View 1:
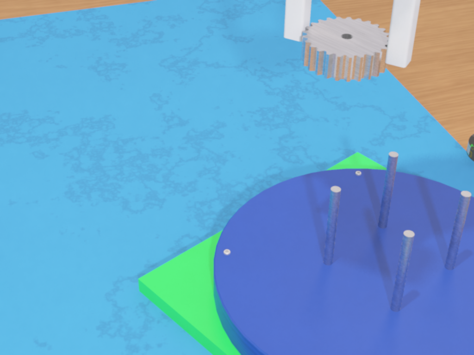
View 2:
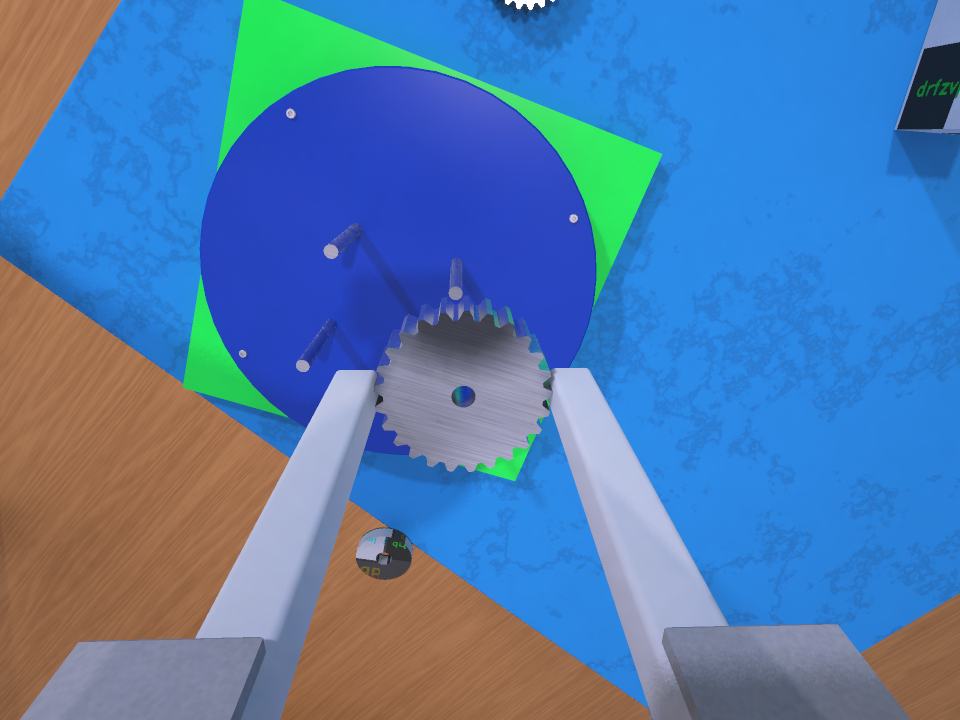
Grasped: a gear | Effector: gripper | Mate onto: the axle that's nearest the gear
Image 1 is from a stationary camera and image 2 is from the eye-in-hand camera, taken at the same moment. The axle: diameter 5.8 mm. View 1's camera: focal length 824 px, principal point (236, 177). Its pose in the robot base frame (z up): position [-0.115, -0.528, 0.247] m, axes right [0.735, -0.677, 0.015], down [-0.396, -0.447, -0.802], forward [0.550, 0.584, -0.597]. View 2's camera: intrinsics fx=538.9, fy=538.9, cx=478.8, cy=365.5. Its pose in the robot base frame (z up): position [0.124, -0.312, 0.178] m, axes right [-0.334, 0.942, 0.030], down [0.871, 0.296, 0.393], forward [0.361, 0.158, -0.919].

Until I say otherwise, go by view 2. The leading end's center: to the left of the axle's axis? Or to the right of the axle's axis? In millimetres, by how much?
Right, 3 mm
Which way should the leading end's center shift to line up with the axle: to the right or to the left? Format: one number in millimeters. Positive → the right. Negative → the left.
-3
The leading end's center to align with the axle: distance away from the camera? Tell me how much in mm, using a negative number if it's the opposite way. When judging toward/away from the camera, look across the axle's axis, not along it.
0
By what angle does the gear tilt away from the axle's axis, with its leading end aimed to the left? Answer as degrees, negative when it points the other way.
0
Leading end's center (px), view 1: (344, 59)
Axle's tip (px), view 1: (335, 189)
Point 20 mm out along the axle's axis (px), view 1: (338, 160)
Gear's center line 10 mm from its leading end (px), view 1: (346, 42)
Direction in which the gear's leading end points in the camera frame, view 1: [-0.01, 0.80, 0.60]
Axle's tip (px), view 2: (455, 293)
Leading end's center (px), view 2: (463, 375)
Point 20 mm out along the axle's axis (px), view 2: (455, 307)
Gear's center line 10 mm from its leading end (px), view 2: (463, 391)
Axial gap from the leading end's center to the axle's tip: 82 mm
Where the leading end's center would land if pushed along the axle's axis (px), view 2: (462, 293)
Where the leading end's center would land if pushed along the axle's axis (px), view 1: (331, 187)
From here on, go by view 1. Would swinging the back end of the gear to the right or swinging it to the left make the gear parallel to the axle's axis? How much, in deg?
0°
